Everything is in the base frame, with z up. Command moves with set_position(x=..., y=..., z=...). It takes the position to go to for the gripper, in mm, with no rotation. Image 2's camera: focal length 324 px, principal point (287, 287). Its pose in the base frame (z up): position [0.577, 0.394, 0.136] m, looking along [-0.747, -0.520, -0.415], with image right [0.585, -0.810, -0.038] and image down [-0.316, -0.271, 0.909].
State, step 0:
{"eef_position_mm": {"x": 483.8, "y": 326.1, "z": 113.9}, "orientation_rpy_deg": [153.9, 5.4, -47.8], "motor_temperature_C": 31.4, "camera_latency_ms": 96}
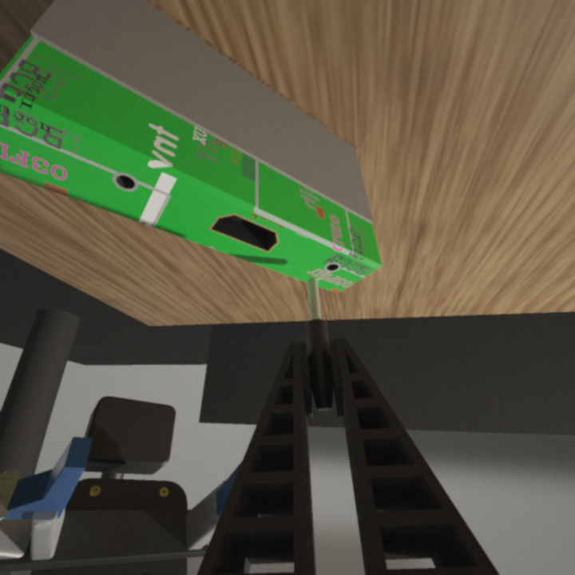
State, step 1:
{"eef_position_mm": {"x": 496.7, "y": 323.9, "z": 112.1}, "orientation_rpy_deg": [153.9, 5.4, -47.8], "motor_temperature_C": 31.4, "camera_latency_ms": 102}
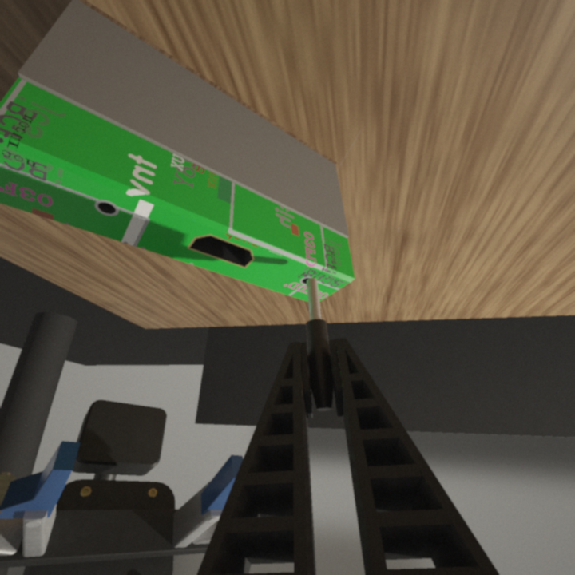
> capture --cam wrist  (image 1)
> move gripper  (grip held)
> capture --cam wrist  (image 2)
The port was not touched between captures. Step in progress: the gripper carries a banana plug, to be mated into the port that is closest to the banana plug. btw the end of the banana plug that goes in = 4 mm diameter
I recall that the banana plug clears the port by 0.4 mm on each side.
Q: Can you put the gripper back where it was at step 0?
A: set_position(x=483.8, y=326.1, z=113.9)
